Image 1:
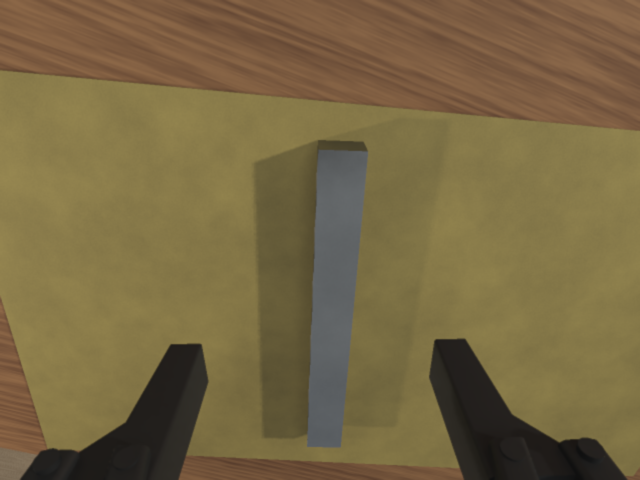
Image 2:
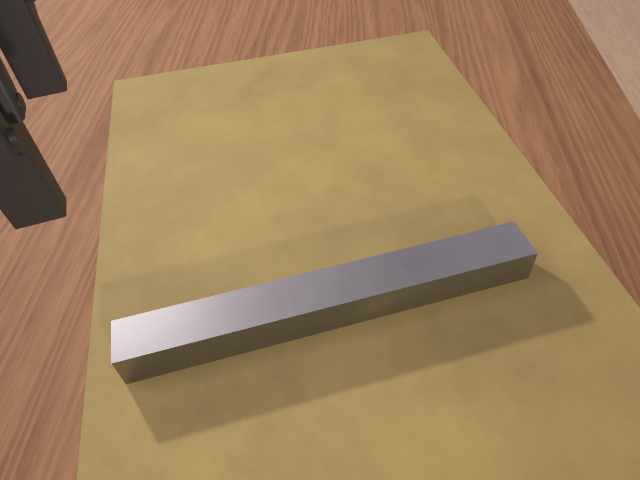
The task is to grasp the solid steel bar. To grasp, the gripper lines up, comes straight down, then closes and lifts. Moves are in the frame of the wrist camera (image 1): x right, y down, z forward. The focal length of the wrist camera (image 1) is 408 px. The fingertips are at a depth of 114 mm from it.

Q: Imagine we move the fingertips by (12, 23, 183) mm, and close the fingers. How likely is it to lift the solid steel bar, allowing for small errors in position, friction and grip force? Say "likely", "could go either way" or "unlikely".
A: likely

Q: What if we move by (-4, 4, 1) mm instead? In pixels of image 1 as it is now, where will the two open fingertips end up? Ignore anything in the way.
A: (191, 377) and (415, 373)

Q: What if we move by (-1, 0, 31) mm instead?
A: (227, 337) and (404, 333)

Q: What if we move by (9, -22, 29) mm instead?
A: (253, 274) and (433, 271)
